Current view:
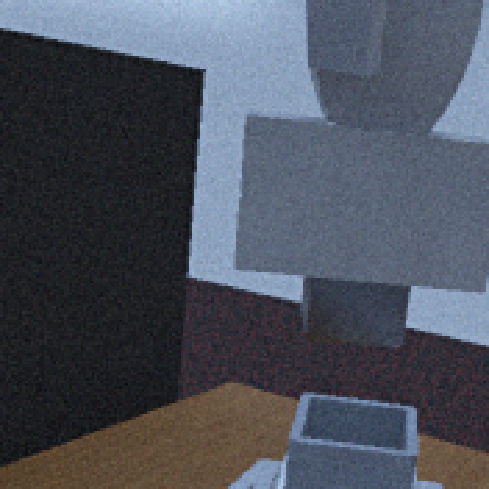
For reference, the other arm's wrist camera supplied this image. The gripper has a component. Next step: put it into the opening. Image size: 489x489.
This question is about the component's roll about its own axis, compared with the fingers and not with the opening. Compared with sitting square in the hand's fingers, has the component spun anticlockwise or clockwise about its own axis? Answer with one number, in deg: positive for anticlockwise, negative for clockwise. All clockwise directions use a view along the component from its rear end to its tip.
+29
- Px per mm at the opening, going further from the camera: 2.4
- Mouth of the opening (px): [356, 422]
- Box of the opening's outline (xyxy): [300, 396, 407, 450]
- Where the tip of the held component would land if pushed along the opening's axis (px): [337, 419]
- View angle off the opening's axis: 66°
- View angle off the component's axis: 74°
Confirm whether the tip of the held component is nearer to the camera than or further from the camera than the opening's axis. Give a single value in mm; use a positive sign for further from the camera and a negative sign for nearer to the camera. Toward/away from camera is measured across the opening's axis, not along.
+0.1
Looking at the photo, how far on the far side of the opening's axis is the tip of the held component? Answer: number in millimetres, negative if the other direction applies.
+0.1
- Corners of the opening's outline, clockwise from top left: [311, 396], [407, 409], [407, 450], [300, 436]
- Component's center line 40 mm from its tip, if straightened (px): [381, 65]
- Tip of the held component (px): [349, 329]
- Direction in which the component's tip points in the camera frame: [-0.12, 0.93, 0.34]
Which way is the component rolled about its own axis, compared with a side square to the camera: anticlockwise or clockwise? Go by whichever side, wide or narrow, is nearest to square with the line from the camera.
Anticlockwise
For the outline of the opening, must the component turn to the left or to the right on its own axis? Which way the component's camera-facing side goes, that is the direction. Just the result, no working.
Left
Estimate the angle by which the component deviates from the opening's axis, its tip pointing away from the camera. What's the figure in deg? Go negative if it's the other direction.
-1
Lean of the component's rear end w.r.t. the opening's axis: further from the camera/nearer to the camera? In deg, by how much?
Further, 1°
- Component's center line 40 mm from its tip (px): [382, 65]
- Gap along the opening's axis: 15.8 mm
